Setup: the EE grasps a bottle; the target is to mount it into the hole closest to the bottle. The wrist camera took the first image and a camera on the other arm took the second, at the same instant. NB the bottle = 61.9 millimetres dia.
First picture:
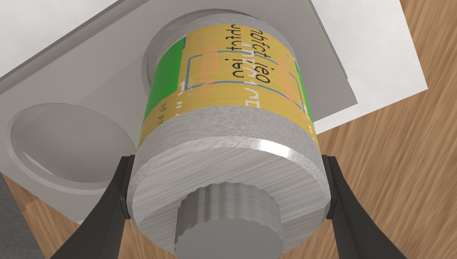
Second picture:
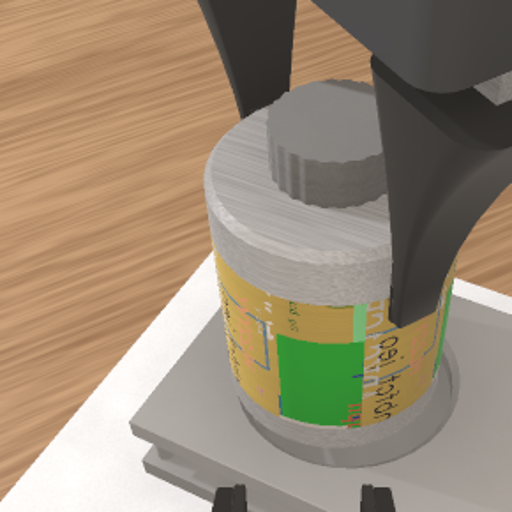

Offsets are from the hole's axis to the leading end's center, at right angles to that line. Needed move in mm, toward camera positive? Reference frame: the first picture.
-2 mm
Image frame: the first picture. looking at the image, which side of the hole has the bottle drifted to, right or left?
right
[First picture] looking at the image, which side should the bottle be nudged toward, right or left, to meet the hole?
left
